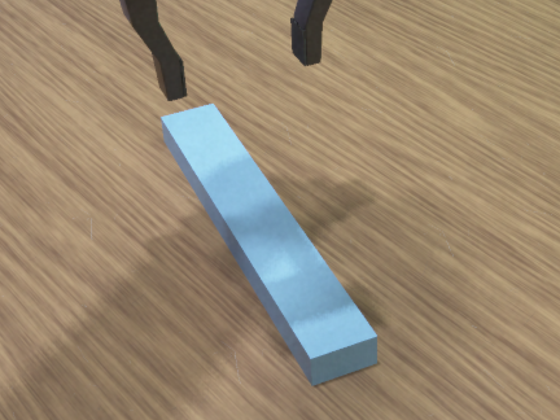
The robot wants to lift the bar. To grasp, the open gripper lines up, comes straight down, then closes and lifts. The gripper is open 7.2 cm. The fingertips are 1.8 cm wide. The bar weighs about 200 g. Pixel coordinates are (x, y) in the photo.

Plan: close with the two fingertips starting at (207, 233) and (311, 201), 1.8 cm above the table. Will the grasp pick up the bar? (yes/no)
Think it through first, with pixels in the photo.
Way in: clear.
The fingers overlap it by 0.4 cm from their tips.
Width at the pads: 4.0 cm
Once gripped, the pads press on it head-on.
Weight: about 200 g
Center of mass: (255, 224), 0.3 cm horizontally from the middle of where it's gripped
The pads can hold that.
Answer: yes
